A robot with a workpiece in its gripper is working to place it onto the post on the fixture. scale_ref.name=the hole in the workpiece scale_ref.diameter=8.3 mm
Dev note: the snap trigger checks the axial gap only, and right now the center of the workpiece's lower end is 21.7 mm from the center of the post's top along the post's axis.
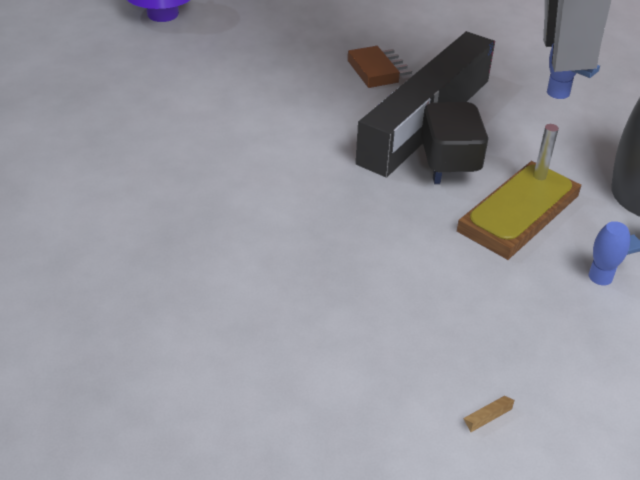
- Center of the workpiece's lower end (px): (558, 93)
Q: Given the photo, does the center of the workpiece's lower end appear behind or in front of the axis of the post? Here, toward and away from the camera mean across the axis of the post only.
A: Behind
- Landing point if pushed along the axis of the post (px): (550, 124)
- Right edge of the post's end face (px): (558, 128)
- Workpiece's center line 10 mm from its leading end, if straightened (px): (562, 77)
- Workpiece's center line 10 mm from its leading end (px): (561, 77)
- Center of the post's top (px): (551, 127)
